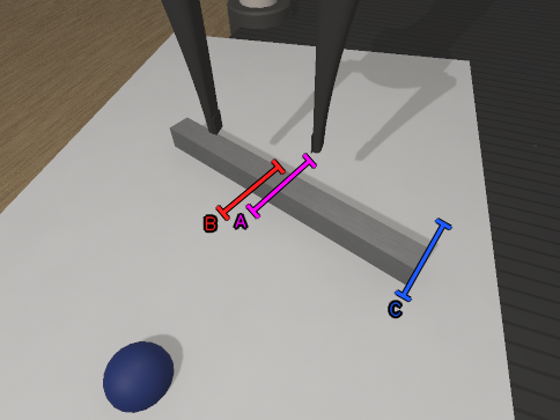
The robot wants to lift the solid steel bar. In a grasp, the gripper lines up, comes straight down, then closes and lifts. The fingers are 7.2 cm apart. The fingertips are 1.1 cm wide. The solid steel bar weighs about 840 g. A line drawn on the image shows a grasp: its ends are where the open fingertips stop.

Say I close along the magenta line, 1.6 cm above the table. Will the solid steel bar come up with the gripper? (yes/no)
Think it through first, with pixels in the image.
Open fingertips: (252, 211) and (309, 160)
Way in: clear.
The fingers overlap it by 0.5 cm from their tips.
Width at the pads: 2.0 cm
Once gripped, the pads press on it head-on.
Weight: about 840 g
Center of mass: (280, 188), 0.2 cm horizontally from the middle of where it's gripped
The pads can hold that.
Answer: yes
